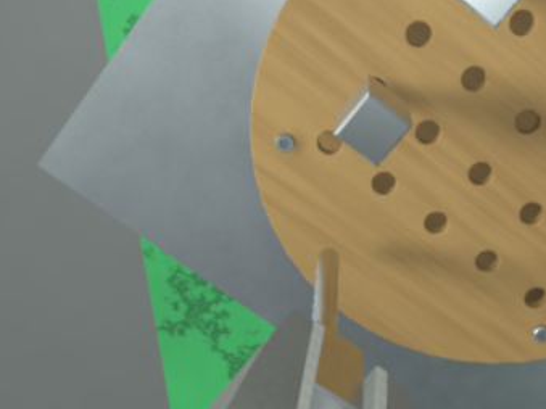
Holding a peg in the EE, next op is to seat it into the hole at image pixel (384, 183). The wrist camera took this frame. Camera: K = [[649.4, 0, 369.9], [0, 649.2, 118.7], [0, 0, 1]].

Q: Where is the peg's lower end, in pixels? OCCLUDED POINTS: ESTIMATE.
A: [328, 257]

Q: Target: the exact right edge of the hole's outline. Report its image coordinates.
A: [396, 184]

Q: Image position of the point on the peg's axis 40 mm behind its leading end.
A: [320, 389]

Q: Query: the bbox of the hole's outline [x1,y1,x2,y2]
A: [372, 172, 396, 195]

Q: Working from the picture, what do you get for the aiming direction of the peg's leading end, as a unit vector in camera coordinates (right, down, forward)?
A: [-0.03, -0.32, 0.95]

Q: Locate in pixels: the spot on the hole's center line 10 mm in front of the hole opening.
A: [384, 201]

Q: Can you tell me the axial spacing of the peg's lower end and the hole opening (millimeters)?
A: 8 mm

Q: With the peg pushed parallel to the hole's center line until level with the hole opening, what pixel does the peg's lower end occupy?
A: [331, 239]

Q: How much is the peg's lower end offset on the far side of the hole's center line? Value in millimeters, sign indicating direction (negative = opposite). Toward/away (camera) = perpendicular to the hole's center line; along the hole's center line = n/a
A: 14

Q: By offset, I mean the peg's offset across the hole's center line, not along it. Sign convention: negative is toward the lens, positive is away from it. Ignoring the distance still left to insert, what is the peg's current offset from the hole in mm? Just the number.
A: 14

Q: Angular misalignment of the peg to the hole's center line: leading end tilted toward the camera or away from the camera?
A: toward

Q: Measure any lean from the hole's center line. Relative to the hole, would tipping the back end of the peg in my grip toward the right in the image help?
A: No

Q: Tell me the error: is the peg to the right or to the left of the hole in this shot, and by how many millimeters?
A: To the left, 11 millimeters

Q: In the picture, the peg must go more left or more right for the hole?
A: More right
